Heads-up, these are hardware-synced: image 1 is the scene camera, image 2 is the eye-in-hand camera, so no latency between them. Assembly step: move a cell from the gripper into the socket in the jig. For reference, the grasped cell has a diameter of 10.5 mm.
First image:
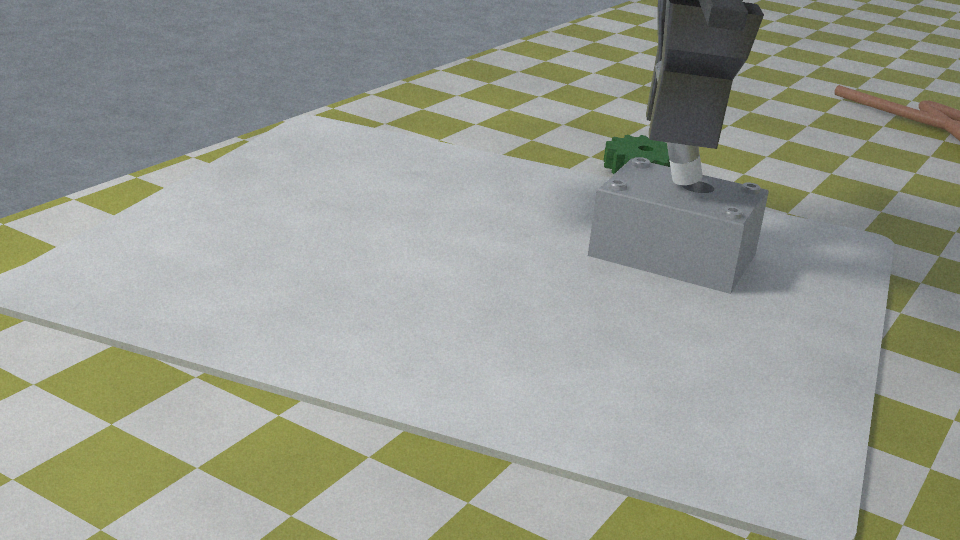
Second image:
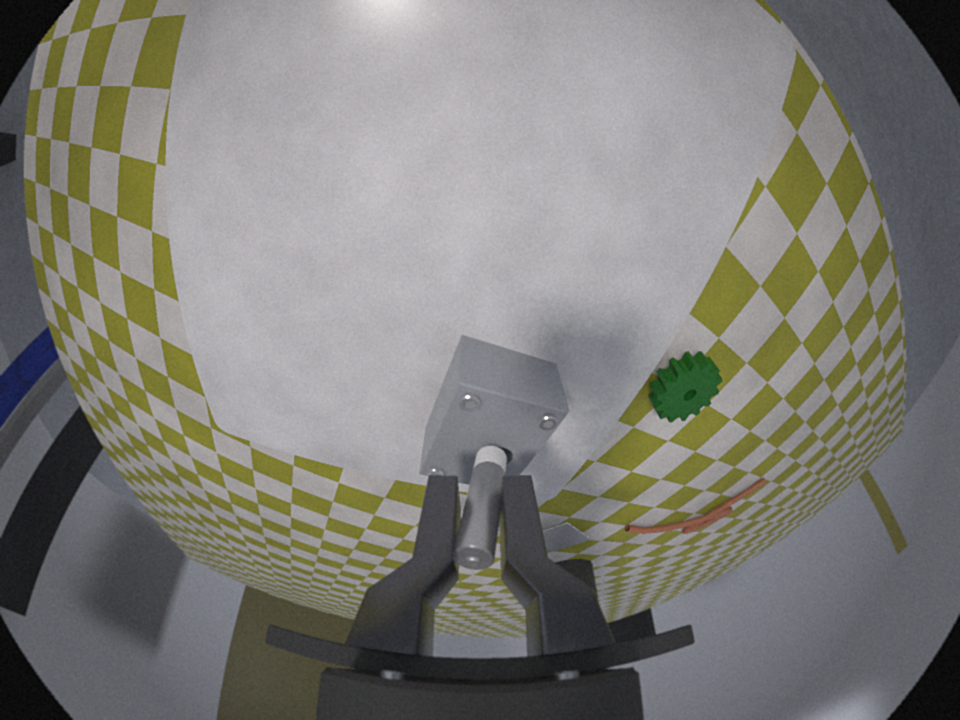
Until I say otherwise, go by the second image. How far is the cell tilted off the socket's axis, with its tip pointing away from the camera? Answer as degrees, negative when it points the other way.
17
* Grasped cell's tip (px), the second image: (491, 457)
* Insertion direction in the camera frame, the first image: [-0.08, 0.90, 0.44]
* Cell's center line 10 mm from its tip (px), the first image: (683, 153)
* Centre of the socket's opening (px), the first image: (697, 186)
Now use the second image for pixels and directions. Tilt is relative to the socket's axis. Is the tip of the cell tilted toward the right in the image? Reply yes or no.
yes
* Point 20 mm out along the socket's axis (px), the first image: (707, 133)
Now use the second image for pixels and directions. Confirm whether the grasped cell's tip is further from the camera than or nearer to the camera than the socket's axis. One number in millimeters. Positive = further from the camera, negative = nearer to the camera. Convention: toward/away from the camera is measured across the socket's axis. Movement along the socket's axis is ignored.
-4.5
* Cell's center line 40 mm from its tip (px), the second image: (475, 547)
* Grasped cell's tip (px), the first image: (687, 178)
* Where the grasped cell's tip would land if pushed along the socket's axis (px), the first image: (686, 187)
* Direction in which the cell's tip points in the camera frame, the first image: [0.22, 0.83, 0.52]
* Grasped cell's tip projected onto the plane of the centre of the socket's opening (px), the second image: (491, 449)
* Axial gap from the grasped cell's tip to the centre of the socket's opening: 3.5 mm
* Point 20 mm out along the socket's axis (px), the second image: (499, 504)
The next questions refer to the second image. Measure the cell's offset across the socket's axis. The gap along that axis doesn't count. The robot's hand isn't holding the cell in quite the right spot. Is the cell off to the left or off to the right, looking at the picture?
It's off to the left.
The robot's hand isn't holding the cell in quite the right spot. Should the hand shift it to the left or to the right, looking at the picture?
It should shift it to the right.
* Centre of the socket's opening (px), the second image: (497, 456)
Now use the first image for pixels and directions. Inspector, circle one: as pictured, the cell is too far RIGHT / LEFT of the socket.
Left
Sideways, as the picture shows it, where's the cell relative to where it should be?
Too far left
